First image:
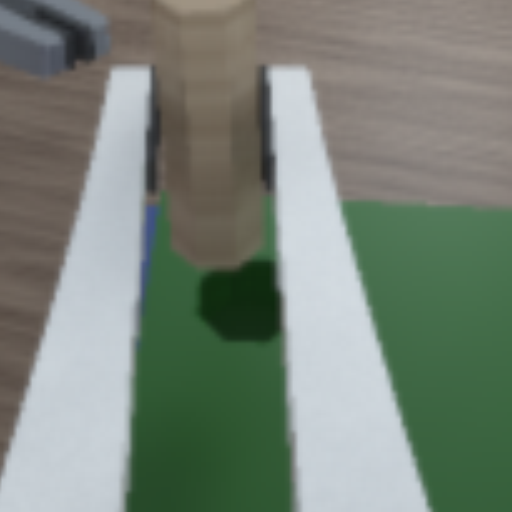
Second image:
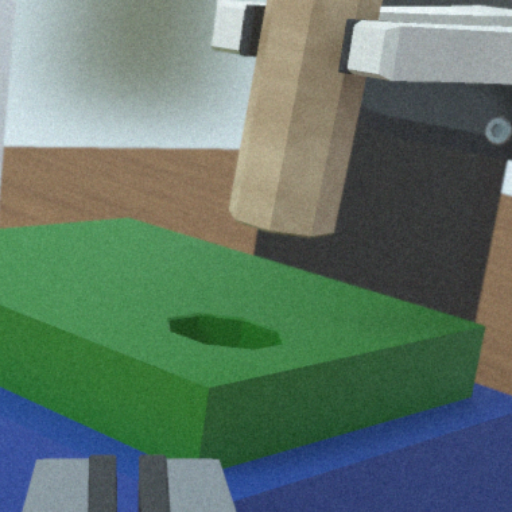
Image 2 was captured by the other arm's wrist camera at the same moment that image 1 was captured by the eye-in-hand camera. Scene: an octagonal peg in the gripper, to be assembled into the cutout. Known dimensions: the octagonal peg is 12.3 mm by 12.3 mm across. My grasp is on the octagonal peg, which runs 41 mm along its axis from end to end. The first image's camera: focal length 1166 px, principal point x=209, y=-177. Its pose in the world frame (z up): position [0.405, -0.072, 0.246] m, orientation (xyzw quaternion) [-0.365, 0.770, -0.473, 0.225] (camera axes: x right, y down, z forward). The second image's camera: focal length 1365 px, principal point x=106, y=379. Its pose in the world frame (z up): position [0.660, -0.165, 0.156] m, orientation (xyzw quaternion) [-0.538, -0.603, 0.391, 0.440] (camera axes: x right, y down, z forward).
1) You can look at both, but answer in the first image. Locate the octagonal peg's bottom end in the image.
x=218, y=234
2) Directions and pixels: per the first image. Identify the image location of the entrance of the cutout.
x=247, y=297
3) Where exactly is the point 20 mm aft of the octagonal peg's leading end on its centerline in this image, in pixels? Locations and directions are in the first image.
x=210, y=119
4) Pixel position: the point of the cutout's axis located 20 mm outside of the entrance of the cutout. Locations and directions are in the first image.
x=249, y=192
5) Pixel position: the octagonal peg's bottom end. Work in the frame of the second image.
x=280, y=223
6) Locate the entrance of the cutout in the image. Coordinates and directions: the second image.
x=225, y=330
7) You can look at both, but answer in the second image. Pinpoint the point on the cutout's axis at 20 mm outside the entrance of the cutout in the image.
x=247, y=174
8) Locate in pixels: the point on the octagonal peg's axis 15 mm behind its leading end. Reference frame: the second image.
x=304, y=101
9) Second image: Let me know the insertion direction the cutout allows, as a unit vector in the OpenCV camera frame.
[-0.11, 0.95, 0.31]
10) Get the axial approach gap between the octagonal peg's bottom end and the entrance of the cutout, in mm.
14.6
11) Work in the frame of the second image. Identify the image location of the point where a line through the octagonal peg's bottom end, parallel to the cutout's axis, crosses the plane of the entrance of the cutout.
x=262, y=337
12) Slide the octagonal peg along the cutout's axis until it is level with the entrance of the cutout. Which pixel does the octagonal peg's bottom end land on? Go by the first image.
x=217, y=310
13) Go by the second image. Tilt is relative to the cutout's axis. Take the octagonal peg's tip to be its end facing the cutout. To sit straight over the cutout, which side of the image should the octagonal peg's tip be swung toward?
Right
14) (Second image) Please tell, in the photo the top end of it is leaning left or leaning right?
right
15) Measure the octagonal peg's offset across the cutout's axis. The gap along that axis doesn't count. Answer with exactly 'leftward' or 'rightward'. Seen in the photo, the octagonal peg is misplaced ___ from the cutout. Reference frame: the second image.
rightward
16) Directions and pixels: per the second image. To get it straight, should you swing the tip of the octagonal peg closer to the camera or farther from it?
closer
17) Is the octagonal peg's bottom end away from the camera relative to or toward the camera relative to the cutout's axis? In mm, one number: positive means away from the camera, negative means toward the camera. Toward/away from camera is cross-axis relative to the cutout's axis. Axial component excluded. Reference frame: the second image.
-0.6
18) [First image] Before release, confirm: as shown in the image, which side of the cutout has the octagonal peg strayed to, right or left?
Left
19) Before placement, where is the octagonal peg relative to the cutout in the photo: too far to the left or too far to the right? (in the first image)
It's too far to the left.
